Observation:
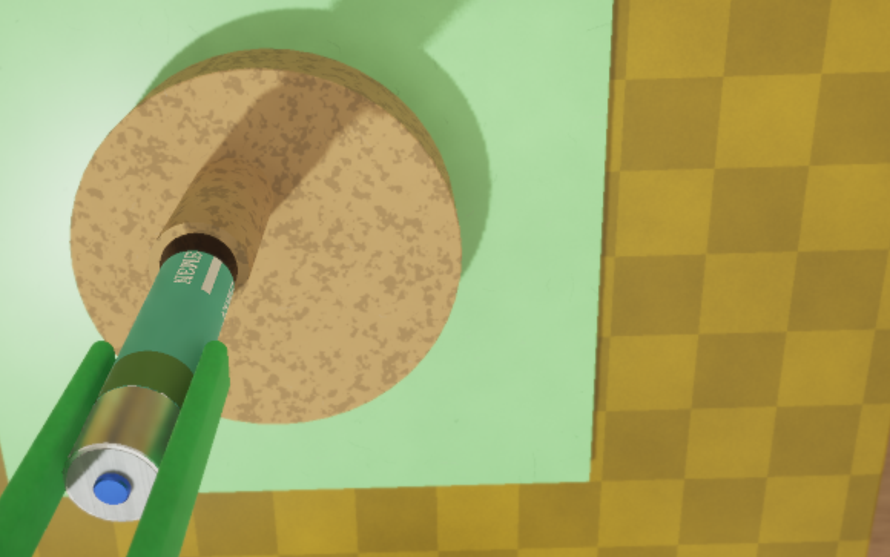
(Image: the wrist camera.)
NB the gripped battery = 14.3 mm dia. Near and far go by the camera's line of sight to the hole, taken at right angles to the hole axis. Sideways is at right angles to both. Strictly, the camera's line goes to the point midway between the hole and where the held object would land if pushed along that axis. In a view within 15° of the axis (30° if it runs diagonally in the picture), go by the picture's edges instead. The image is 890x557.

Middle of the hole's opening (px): (198, 268)
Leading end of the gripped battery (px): (196, 282)
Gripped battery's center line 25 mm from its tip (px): (161, 367)
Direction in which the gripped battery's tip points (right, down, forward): [0.02, -0.42, 0.91]
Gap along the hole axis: 2.4 mm
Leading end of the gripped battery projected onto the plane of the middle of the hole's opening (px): (199, 276)

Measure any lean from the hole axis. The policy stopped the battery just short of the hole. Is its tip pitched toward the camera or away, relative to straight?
Its tip is pitched toward the camera.

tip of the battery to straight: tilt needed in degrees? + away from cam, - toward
+6°

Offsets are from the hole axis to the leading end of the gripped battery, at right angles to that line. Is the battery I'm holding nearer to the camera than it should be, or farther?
It's farther than it should be.

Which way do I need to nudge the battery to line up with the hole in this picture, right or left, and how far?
Left, 0.7 mm

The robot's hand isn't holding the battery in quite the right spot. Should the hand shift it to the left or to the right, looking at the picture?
It should shift it to the left.
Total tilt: 6°
